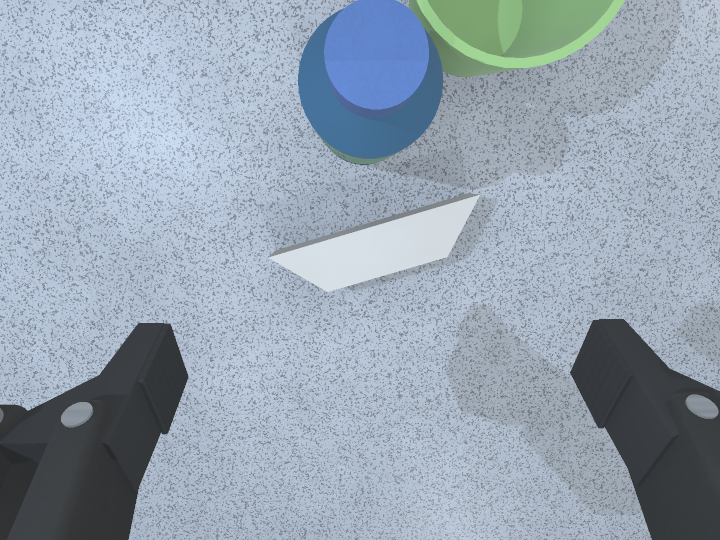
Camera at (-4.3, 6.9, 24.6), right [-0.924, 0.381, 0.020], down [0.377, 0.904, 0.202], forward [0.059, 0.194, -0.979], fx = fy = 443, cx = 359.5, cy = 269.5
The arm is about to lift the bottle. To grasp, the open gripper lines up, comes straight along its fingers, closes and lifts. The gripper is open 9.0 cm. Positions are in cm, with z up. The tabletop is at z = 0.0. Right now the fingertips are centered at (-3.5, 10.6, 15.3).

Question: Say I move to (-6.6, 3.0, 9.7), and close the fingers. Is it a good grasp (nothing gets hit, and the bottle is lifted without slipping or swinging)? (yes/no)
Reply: yes

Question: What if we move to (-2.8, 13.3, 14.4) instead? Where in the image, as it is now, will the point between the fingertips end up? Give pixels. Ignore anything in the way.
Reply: (396, 437)

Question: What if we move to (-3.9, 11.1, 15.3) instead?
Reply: (405, 359)
